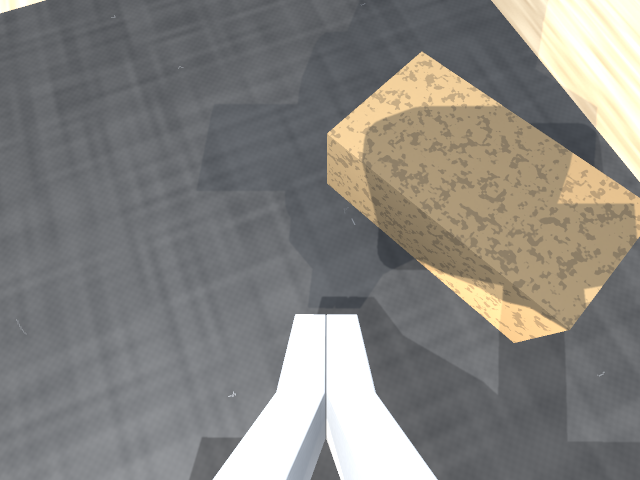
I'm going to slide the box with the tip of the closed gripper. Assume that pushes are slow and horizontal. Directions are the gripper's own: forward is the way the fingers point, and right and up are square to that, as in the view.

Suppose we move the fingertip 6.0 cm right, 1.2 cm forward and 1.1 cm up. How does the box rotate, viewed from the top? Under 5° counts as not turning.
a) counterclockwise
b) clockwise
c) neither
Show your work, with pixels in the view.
The push goes from [326, 336] to [544, 279].
In the view, it goes mostly right.
The center of mass is at [467, 194].
The push's line passes below the center of mass.
Pushing right, below the center of mass, turns it counterclockwise.
Answer: a
